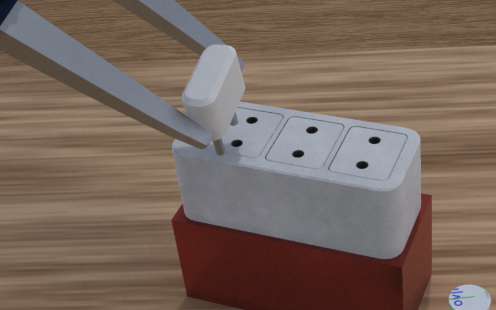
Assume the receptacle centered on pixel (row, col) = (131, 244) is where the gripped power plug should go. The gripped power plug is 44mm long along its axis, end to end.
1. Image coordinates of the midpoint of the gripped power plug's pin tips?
[227, 137]
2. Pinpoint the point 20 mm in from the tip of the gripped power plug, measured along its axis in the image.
[219, 108]
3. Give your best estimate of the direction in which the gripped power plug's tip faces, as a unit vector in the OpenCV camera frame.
[0.17, 0.66, 0.73]
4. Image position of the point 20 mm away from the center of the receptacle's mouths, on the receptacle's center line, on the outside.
[239, 98]
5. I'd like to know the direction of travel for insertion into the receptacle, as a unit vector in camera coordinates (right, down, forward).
[0.09, 0.78, 0.62]
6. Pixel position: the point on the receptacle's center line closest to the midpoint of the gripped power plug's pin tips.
[242, 118]
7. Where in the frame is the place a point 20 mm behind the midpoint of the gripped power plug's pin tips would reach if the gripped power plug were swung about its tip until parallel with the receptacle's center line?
[222, 103]
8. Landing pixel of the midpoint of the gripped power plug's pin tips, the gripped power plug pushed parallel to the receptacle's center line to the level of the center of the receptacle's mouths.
[229, 150]
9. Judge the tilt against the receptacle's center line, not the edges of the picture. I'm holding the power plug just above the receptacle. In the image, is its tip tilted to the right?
Yes
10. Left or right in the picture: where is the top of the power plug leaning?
Left
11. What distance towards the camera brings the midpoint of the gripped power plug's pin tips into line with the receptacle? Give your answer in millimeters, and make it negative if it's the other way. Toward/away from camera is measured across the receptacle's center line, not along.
-13.4
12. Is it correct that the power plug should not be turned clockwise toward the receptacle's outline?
No
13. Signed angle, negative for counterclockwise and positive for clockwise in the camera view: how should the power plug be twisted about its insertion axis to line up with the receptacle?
3°
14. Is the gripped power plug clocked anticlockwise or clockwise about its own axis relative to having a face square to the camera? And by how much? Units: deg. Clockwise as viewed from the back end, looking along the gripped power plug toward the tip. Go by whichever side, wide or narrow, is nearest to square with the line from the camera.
31° clockwise
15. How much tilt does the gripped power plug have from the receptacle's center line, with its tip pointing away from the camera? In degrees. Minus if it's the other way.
+9
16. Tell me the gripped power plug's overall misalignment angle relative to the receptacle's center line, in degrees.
10
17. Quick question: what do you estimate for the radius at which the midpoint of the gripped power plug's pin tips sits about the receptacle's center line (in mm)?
15.9
